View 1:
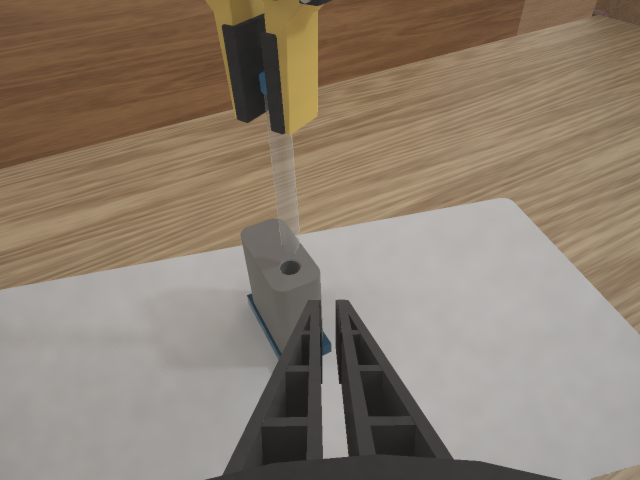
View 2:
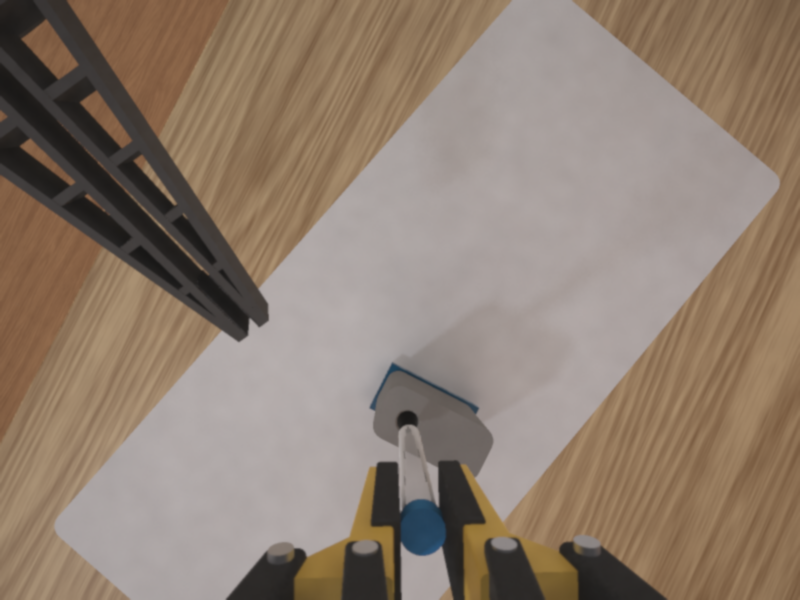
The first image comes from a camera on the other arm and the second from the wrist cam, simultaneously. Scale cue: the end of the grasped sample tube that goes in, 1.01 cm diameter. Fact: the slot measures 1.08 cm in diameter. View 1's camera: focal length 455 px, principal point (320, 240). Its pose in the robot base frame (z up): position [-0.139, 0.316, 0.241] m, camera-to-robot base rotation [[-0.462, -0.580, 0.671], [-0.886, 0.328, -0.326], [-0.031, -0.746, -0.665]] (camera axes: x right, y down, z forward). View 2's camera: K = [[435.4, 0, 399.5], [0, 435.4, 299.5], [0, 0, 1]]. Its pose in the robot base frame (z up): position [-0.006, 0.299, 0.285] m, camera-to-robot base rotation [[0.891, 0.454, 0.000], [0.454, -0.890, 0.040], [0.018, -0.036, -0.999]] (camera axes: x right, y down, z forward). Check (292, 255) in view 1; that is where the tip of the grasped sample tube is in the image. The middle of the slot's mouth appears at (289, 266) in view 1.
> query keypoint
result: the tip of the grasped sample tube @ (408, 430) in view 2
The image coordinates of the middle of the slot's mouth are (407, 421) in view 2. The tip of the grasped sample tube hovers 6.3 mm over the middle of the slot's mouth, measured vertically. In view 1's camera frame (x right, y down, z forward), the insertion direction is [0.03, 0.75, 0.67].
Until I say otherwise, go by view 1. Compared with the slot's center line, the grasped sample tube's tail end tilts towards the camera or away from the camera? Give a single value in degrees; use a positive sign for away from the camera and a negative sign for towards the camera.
+0.1
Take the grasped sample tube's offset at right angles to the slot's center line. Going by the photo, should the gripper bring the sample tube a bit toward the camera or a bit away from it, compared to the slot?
A bit toward the camera, 2.0 mm.
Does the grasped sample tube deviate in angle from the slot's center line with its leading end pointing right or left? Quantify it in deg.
0.1° left
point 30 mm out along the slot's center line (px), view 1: (285, 223)
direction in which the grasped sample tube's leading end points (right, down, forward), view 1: [0.03, 0.75, 0.66]
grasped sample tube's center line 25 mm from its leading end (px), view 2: (410, 446)
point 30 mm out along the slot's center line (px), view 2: (410, 438)
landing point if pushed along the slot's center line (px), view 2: (407, 427)
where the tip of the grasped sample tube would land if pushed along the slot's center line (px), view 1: (292, 263)
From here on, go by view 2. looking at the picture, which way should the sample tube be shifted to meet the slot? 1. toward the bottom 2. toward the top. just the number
2
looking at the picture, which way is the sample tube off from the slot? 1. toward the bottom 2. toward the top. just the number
1
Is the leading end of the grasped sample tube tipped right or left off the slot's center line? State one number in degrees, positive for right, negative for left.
0.0
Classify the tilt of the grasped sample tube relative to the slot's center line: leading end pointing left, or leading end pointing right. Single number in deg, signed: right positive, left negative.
0.0
